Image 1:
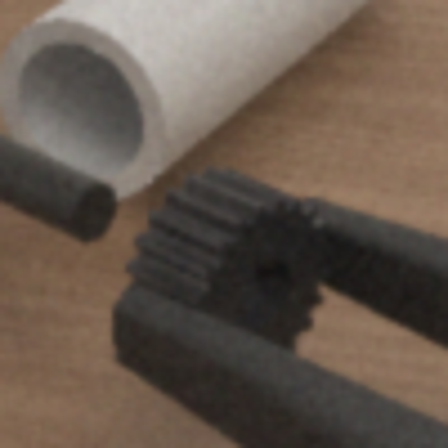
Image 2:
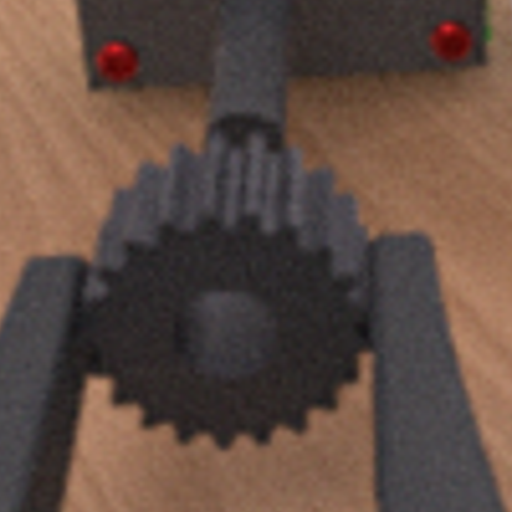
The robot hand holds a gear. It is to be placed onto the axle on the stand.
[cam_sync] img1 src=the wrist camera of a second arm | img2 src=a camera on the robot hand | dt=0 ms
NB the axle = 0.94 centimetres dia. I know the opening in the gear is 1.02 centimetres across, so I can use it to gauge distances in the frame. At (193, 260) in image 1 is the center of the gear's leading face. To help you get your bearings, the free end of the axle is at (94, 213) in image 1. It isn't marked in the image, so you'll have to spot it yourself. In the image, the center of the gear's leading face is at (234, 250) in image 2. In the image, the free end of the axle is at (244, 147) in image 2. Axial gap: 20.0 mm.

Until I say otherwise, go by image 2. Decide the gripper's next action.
It's lined up and straight, so guide it straight on.
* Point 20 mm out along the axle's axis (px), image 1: (193, 260)
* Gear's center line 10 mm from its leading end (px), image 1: (245, 285)
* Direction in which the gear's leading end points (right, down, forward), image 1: [-0.70, -0.29, 0.65]
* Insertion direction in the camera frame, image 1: [-0.70, -0.29, 0.65]
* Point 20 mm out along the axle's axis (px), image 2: (234, 250)
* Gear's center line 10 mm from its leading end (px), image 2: (228, 311)
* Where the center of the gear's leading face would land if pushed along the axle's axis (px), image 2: (243, 147)
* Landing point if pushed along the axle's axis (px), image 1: (94, 213)
